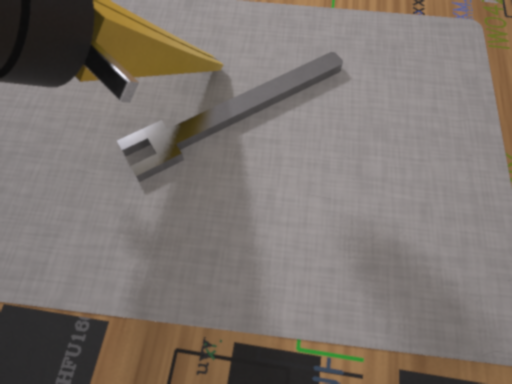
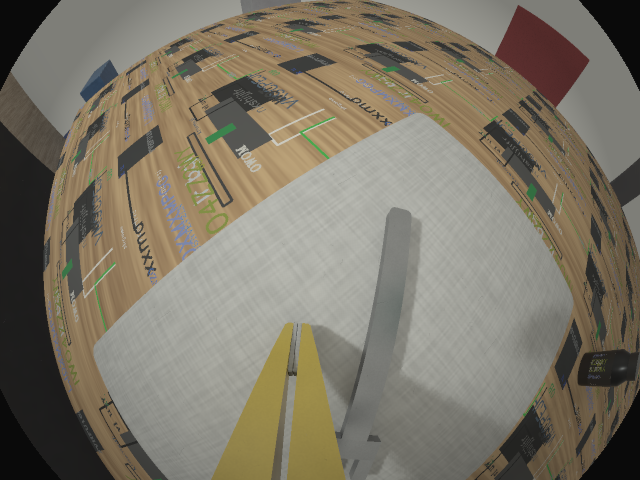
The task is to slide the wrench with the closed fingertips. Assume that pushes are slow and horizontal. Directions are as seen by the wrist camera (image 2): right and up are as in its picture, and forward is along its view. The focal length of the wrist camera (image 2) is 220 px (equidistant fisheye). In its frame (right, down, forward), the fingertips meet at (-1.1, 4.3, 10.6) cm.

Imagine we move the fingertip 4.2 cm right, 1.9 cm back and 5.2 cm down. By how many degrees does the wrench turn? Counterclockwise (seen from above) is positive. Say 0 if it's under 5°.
15

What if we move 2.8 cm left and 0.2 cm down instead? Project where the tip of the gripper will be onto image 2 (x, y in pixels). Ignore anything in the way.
(245, 325)
